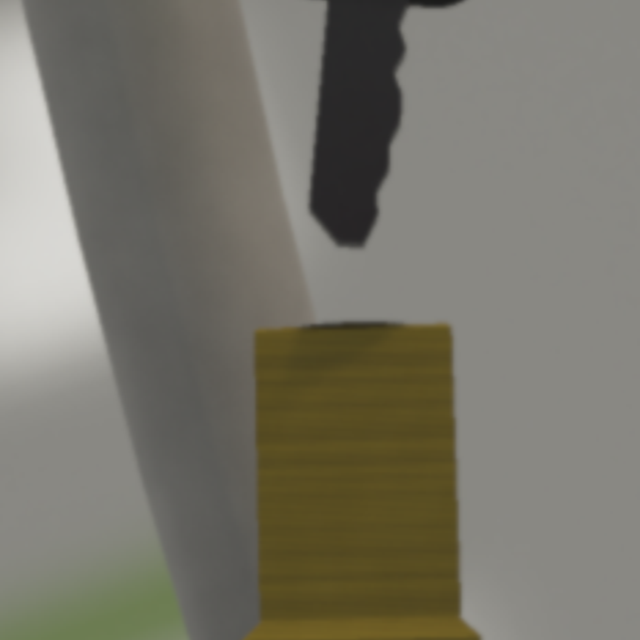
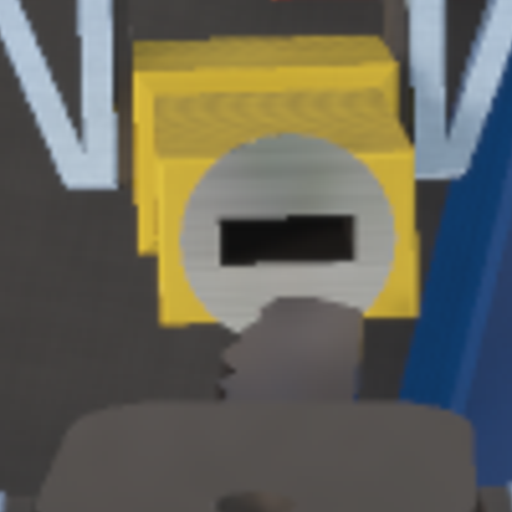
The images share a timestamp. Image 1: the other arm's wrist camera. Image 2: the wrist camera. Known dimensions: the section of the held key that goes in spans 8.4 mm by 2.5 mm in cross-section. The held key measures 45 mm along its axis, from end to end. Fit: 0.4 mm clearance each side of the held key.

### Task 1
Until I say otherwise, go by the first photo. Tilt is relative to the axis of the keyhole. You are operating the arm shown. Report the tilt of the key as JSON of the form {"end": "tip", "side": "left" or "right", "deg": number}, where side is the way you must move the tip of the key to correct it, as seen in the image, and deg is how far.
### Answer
{"end": "tip", "side": "right", "deg": 6}

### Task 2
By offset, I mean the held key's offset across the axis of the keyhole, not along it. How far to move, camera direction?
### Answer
2.9 mm toward the camera.
